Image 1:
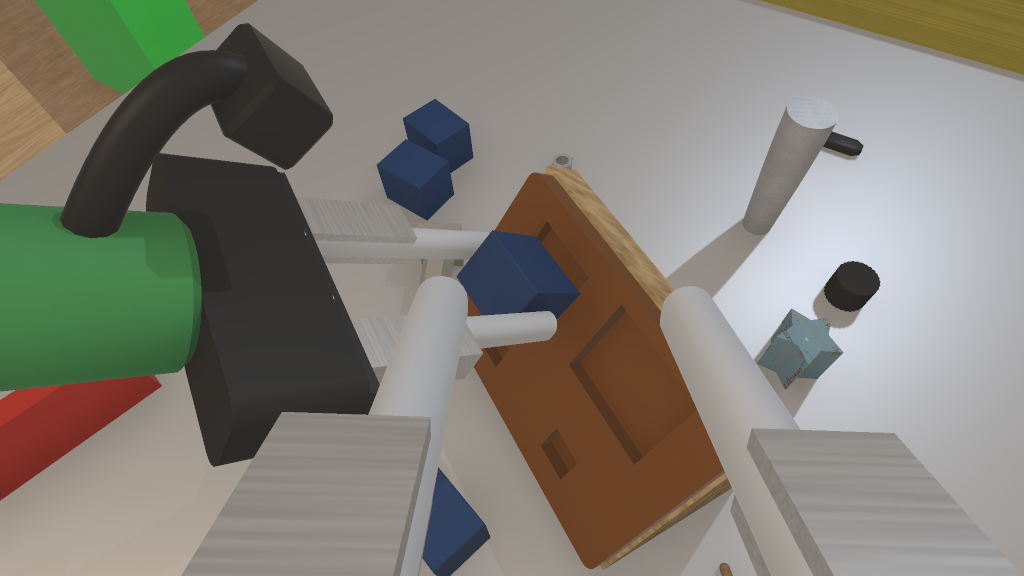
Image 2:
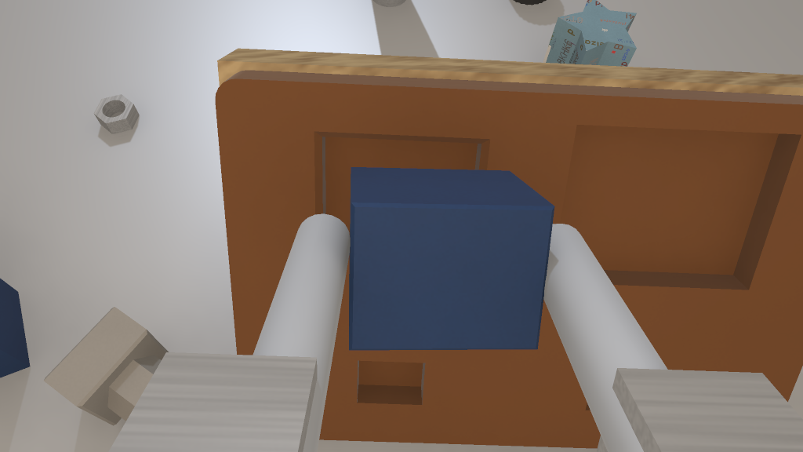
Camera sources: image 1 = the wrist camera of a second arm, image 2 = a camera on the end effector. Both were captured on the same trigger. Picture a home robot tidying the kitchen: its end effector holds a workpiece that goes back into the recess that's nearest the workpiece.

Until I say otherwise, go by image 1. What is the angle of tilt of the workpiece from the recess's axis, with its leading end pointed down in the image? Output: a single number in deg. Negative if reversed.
2
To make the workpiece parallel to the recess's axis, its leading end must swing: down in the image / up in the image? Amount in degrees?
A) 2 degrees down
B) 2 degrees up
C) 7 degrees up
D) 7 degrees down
B
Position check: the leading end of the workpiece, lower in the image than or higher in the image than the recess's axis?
Lower
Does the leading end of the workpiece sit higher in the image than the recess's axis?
No
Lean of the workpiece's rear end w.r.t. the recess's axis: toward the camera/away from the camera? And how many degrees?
Toward, 9 degrees
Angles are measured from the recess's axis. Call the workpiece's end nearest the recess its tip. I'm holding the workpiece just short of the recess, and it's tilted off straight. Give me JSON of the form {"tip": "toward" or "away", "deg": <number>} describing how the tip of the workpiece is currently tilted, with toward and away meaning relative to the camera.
{"tip": "away", "deg": 9}
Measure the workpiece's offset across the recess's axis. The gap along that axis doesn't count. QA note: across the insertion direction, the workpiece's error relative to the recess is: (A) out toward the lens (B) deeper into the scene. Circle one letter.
A
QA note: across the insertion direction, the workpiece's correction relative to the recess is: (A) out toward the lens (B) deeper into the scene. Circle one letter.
B
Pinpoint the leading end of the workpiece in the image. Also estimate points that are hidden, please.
(539, 285)
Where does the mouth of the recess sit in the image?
(548, 271)
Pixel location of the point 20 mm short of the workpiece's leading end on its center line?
(517, 285)
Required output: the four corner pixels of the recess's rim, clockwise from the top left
(544, 220), (587, 277), (552, 321), (514, 265)
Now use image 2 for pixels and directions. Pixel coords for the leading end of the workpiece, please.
(427, 228)
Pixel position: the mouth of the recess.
(399, 201)
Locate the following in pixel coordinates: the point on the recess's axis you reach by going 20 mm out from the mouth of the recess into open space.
(399, 230)
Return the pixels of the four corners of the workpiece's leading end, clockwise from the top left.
(353, 169), (505, 172), (495, 282), (351, 281)
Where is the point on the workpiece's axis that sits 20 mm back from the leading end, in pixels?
(437, 251)
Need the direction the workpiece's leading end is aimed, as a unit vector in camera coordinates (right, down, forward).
[-0.08, -0.29, 0.95]
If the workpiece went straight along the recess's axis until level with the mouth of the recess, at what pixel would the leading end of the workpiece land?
(425, 213)
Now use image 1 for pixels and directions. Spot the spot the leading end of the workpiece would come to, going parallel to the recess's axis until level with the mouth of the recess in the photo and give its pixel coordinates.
(552, 285)
